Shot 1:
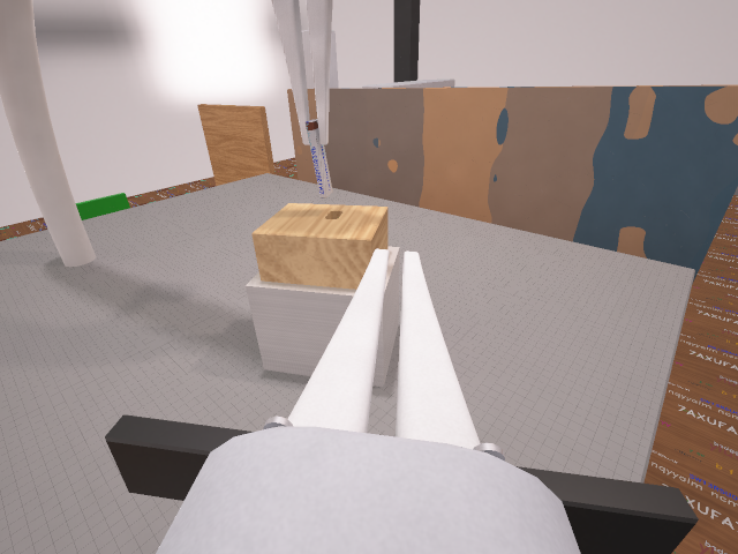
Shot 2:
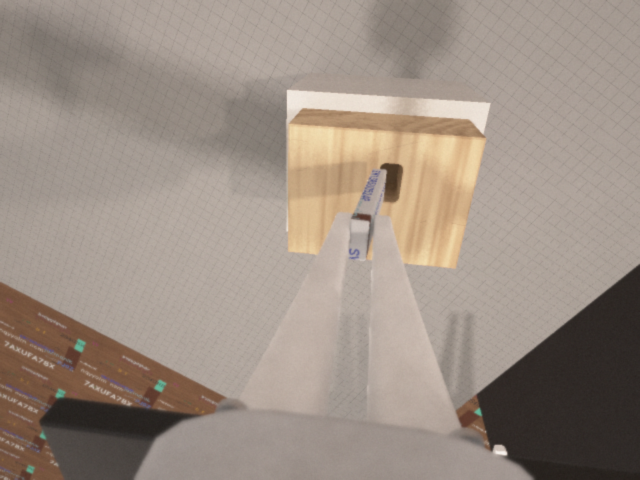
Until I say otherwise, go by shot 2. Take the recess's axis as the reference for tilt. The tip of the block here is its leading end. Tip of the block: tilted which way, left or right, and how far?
7° to the right
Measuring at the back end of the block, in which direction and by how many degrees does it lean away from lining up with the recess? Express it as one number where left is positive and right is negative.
+7°
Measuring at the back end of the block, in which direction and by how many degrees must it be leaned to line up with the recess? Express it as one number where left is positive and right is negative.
-7°
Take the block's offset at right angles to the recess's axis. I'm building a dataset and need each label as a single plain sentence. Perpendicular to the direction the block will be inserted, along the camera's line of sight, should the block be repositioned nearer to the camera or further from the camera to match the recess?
It should be repositioned further from the camera.
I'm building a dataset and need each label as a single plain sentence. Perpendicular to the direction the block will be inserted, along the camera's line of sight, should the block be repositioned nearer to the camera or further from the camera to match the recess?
It should be repositioned further from the camera.
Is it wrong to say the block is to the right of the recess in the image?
Yes
